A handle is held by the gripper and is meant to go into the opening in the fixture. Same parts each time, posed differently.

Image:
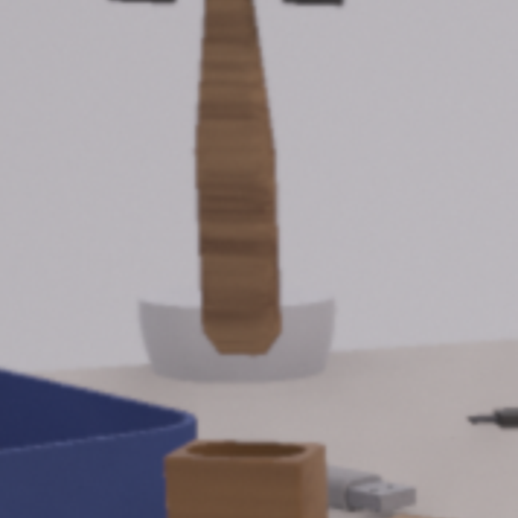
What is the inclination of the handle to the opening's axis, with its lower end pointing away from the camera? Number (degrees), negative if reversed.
0.0

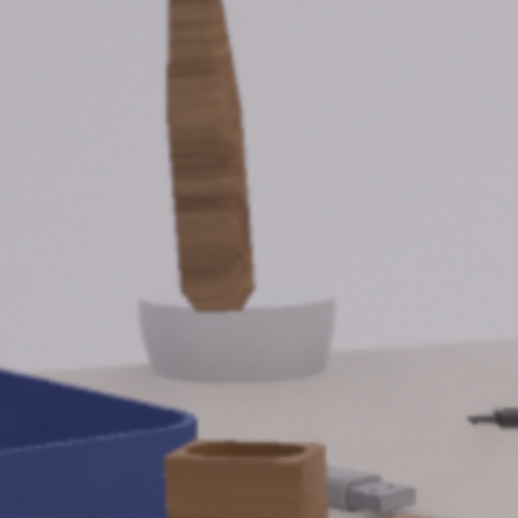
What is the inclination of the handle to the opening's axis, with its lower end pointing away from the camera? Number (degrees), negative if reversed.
-6.8

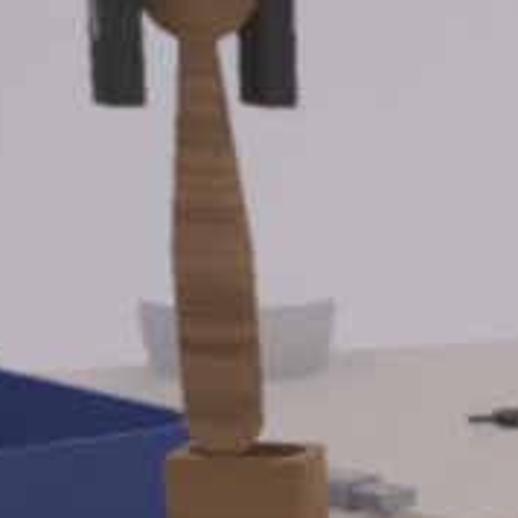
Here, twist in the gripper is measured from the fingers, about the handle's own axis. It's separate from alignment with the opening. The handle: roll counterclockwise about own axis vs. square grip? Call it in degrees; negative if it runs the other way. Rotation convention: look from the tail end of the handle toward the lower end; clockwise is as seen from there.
-30.7
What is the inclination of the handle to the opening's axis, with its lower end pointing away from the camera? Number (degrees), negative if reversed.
+8.6

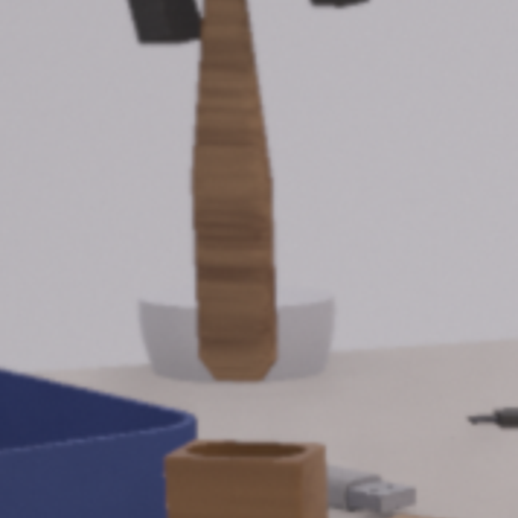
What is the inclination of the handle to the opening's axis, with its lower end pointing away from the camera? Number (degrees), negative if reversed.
-0.4

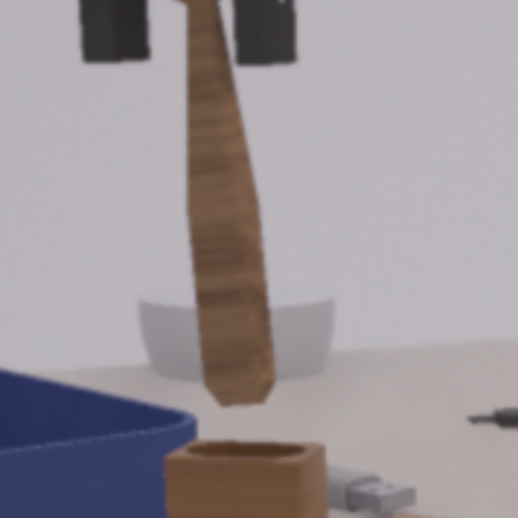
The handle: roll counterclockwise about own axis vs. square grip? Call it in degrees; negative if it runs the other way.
-20.6
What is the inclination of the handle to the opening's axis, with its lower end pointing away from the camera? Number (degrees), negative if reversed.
-9.0

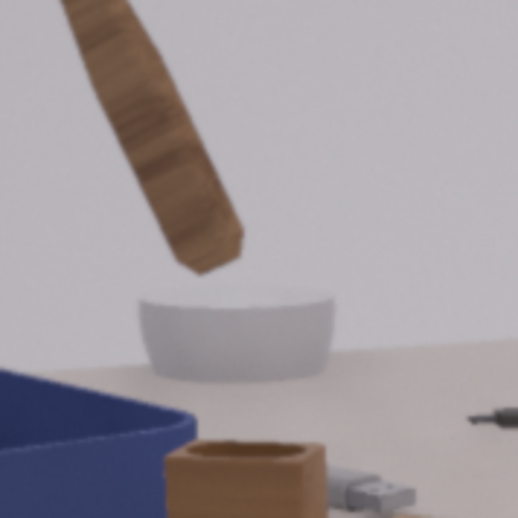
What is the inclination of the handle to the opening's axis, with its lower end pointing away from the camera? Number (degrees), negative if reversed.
-8.6

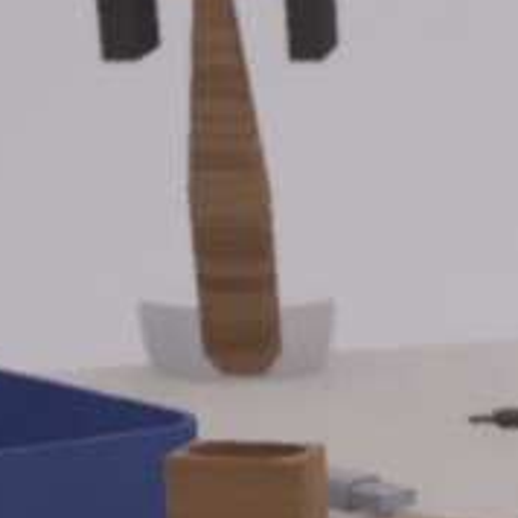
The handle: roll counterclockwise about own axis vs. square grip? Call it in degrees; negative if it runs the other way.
+3.0
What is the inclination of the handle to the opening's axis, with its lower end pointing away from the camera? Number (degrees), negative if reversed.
+21.3
